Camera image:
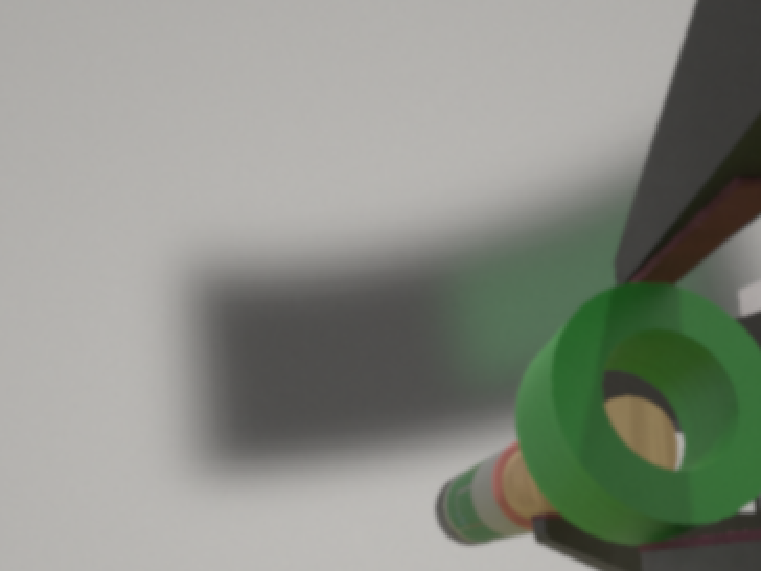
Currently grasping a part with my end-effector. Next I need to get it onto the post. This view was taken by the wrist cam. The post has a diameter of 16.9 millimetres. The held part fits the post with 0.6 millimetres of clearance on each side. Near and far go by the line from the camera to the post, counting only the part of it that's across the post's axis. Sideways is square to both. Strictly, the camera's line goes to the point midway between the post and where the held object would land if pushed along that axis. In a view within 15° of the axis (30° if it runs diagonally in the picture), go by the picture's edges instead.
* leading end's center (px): (622, 432)
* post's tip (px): (631, 447)
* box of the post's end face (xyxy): [583, 397, 678, 497]
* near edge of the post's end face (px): (587, 465)
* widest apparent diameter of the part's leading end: 231 px
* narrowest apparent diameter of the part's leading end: 194 px
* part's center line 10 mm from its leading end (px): (663, 404)
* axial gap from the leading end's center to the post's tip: 20.9 mm
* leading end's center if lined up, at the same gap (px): (701, 419)
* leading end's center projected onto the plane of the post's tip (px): (564, 458)
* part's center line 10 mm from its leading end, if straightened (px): (660, 416)
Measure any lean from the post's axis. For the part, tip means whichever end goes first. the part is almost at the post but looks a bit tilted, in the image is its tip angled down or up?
its tip is angled down.
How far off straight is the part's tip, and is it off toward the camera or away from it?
6°, toward the camera
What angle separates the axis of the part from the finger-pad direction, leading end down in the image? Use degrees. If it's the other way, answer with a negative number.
+9
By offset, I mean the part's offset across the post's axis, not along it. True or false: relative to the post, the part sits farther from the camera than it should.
False
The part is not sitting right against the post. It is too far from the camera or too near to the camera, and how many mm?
Too near to the camera, by 11.6 mm.
